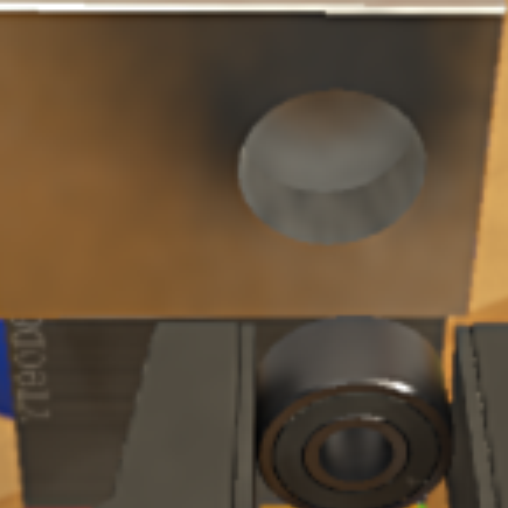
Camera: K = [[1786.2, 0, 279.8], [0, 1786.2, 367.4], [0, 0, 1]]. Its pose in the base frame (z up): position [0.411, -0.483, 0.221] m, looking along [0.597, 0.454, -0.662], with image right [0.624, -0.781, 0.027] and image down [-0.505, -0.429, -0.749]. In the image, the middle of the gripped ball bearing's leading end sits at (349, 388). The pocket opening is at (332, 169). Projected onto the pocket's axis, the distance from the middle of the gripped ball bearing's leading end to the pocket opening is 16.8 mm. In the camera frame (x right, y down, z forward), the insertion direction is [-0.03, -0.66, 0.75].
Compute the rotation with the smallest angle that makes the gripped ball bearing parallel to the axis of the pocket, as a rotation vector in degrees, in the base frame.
[0, 0, 0]
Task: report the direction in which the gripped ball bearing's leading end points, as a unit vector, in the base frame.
[0.76, 0.65, 0.00]
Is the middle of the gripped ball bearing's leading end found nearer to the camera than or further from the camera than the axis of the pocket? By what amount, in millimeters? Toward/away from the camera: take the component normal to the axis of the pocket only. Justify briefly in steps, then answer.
Leading end at (349, 388), pocket at (332, 169)
Gap along the axis ≈ 16.8 mm
Pushed straight in, it lands at (338, 266)
Its miss has a component of 96.4 px further from the camera
Scale that way ≈ 8.92 px/mm
Offset = 96.4 / 8.92 = 10.8 mm
Answer: further, 10.8 mm
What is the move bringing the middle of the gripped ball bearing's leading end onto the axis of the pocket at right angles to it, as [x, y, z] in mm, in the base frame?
[-0.7, 0.8, 10.8]
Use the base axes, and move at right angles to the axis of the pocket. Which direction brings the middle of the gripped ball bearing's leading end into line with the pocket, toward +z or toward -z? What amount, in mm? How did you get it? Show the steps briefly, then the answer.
Move to the right ≈ 0.3 mm, along [0.65, -0.75, 0.12]
Move further from the camera ≈ -10.8 mm, along [0.08, -0.09, -0.99]
z: 0.3 × 0.12 + -10.8 × -0.99 = 10.7 mm
Answer: +z, 10.7 mm
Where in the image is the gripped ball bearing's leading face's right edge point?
(445, 379)
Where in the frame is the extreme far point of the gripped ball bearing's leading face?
(356, 456)
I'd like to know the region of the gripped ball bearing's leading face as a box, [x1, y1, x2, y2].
[254, 315, 445, 456]
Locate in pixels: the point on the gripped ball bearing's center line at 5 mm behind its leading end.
(353, 429)
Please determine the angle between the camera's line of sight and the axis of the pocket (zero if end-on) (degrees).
35°
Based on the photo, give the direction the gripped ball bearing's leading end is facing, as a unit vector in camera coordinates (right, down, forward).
[-0.03, -0.66, 0.75]
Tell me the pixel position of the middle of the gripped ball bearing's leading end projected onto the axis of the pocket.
(343, 289)
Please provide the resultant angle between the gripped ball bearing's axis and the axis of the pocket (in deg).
0°
